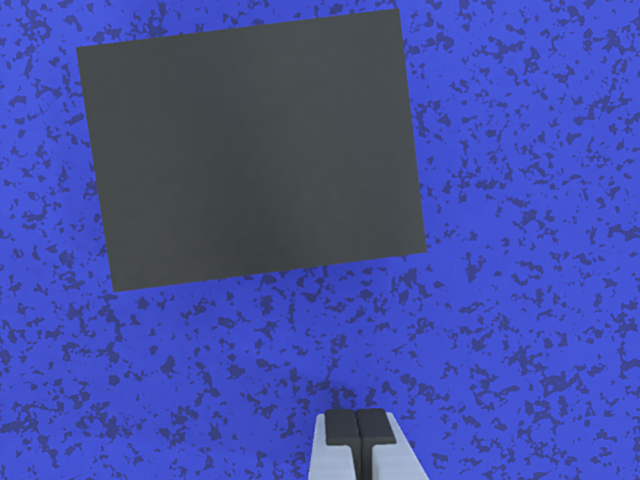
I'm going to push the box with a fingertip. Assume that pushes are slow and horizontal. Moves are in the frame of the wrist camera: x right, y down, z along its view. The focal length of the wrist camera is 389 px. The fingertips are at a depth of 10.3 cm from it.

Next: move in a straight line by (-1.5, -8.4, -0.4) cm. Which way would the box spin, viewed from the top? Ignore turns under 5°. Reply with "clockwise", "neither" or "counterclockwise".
counterclockwise
